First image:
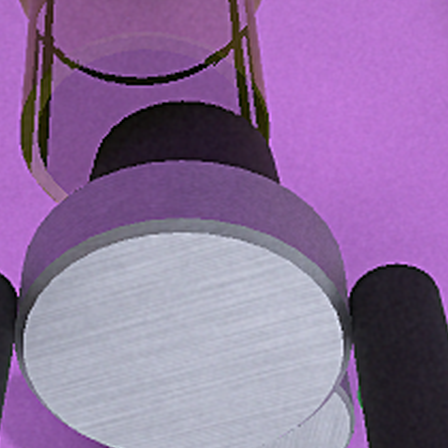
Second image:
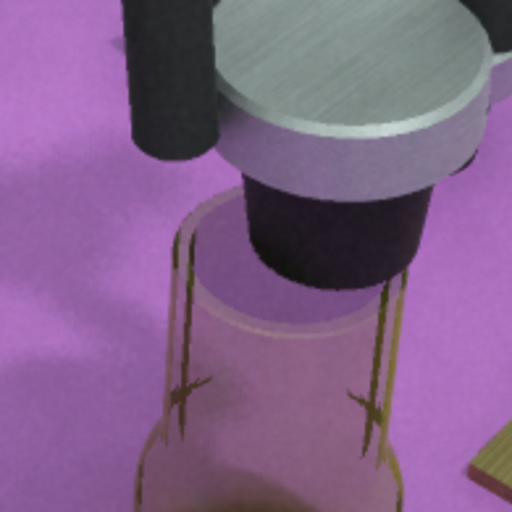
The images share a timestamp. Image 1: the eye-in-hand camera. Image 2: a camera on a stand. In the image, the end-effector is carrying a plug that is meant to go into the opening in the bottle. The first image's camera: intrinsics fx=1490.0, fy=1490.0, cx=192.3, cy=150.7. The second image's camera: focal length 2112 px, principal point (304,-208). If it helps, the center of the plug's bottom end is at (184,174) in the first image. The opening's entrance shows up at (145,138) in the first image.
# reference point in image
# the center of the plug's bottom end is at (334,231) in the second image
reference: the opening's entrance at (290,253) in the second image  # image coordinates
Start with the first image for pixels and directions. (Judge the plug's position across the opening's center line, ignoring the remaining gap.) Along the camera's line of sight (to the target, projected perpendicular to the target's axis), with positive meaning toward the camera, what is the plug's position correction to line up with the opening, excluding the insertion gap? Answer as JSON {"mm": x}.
{"mm": 3}

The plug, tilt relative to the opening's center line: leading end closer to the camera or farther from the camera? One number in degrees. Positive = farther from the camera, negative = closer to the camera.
0
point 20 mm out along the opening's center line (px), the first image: (148,248)
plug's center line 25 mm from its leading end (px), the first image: (183,320)
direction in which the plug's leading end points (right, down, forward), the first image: [0.00, -0.61, 0.79]
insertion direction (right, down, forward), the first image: [-0.04, -0.62, 0.79]
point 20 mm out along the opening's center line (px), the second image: (302,127)
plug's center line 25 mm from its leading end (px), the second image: (343,72)
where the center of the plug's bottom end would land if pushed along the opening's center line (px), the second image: (332,255)
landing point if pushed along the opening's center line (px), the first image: (183,154)
